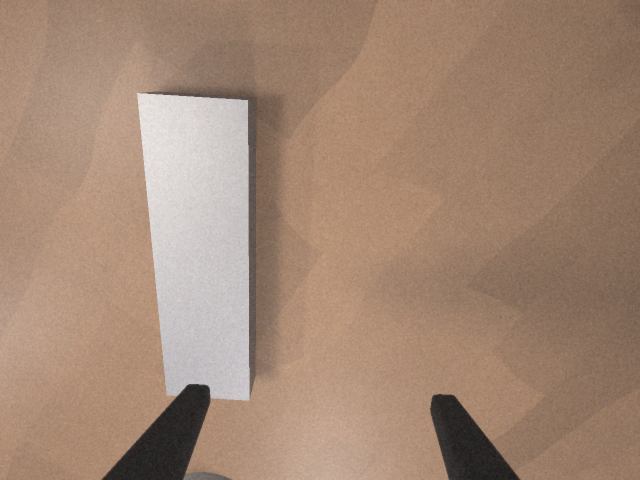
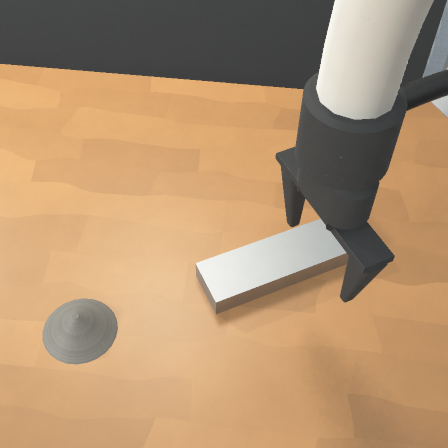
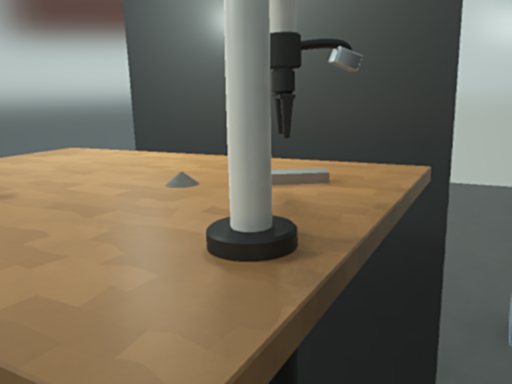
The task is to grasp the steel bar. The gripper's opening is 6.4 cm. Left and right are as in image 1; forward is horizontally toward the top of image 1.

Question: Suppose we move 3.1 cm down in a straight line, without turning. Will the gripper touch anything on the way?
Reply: No
